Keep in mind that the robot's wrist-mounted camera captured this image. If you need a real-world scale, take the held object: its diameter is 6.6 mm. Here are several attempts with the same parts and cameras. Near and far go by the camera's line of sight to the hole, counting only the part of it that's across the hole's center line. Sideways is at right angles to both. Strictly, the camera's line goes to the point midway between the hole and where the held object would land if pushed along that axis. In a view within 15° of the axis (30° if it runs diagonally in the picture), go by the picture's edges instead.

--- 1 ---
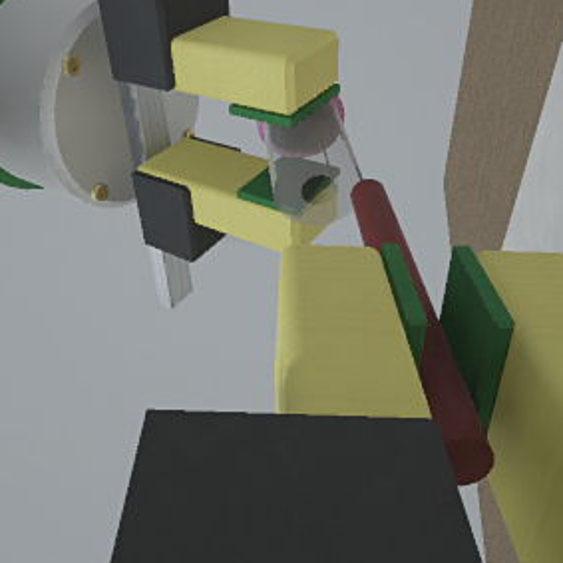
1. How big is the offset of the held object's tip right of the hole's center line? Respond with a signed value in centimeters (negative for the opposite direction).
0.9
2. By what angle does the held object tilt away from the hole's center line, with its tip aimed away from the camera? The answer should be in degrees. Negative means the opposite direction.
11.0
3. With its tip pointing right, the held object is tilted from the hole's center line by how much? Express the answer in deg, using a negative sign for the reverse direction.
1.1
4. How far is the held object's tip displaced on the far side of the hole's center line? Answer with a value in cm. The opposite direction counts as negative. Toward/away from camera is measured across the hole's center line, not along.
-0.1
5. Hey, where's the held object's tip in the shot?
[368, 194]
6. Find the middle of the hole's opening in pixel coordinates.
[318, 190]

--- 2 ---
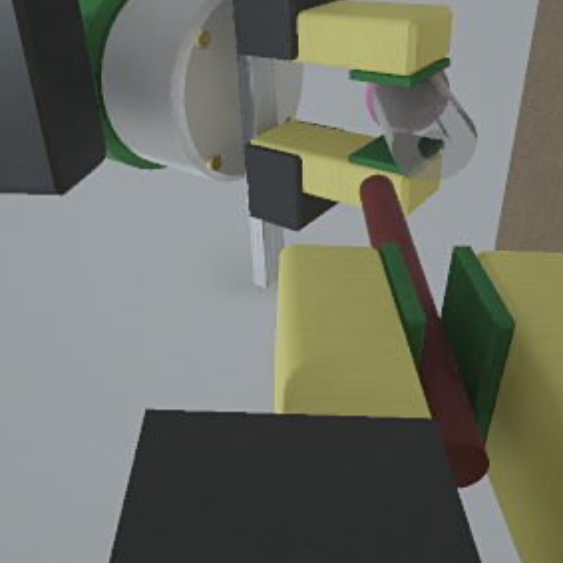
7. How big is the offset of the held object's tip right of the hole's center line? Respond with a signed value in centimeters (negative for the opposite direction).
-1.4
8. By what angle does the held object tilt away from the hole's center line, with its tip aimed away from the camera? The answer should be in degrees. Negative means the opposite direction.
3.8
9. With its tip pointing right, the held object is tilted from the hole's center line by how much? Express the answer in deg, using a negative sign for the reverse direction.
0.0
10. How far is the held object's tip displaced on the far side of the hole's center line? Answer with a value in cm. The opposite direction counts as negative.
-0.7
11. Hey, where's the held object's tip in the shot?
[376, 190]
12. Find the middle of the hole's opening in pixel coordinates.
[434, 145]

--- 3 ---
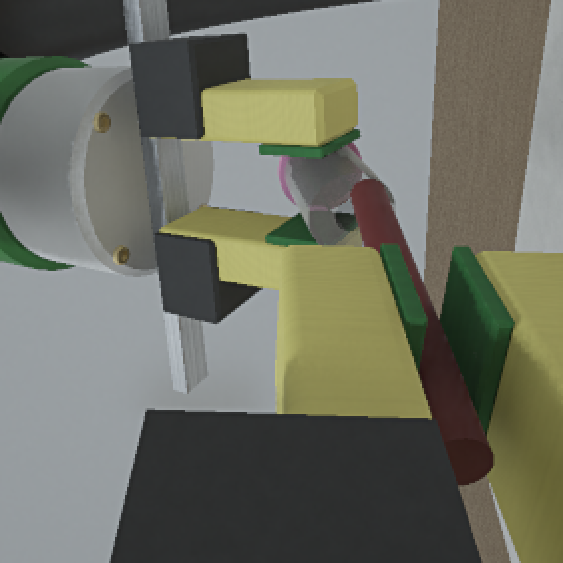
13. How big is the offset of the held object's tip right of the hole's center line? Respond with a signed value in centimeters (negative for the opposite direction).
0.0
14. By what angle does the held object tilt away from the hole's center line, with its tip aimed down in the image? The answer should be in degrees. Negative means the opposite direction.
-5.2
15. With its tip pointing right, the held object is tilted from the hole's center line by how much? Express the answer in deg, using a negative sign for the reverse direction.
7.8
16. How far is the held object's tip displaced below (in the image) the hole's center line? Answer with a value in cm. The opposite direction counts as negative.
-0.7
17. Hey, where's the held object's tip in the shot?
[368, 194]
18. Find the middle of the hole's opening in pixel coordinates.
[352, 215]

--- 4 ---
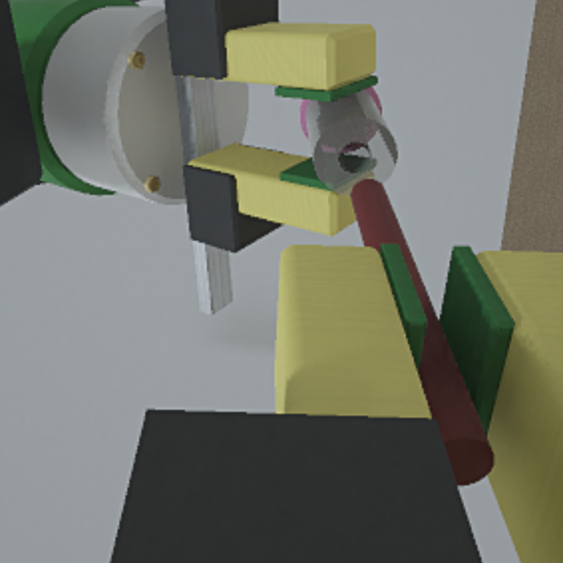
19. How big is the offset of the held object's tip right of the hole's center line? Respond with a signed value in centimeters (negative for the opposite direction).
0.0
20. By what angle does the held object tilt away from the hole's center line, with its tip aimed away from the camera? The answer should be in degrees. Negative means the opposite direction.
0.0
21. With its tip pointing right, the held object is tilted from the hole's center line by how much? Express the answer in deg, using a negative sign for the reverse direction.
0.0
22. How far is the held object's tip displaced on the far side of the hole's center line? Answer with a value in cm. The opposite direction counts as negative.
0.0
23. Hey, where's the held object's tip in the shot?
[368, 194]
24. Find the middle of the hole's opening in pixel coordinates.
[355, 157]

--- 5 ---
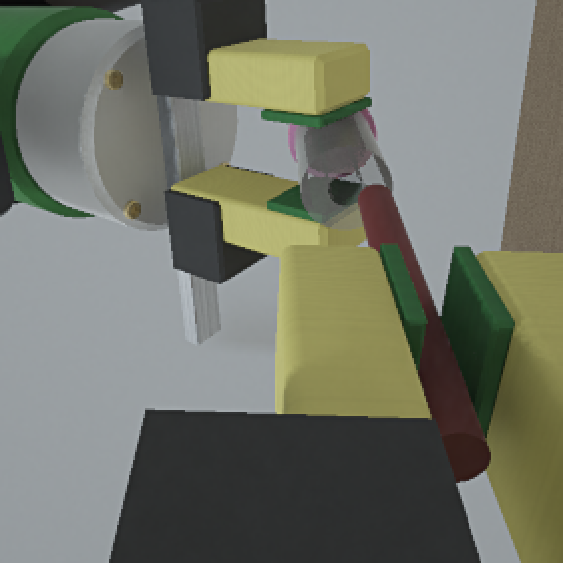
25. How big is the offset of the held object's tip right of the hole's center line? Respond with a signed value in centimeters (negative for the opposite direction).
0.5
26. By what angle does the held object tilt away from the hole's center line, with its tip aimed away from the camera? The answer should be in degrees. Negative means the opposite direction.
2.1
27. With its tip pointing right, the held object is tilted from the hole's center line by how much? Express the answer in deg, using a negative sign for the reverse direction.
1.1
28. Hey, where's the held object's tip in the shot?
[375, 200]
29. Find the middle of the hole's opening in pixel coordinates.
[346, 189]

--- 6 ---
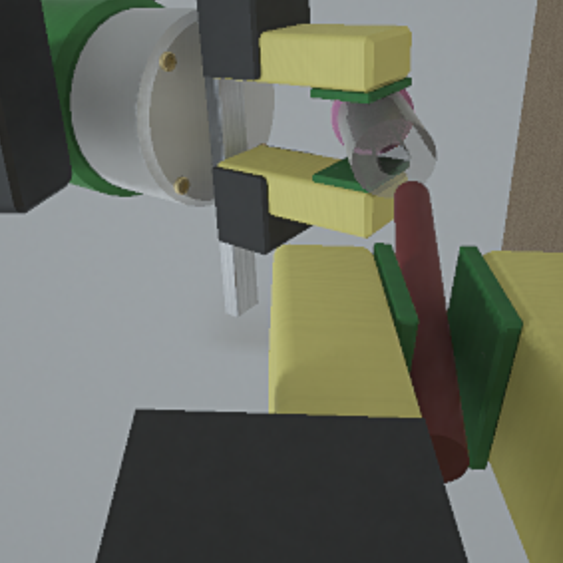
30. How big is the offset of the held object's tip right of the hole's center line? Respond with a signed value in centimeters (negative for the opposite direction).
0.0
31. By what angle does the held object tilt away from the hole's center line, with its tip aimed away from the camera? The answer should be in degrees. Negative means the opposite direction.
4.9
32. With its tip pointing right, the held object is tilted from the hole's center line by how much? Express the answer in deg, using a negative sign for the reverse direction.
8.5
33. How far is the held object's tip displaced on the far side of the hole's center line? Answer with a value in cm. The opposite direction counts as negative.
0.0
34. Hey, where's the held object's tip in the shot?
[411, 196]
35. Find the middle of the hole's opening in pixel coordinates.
[393, 159]
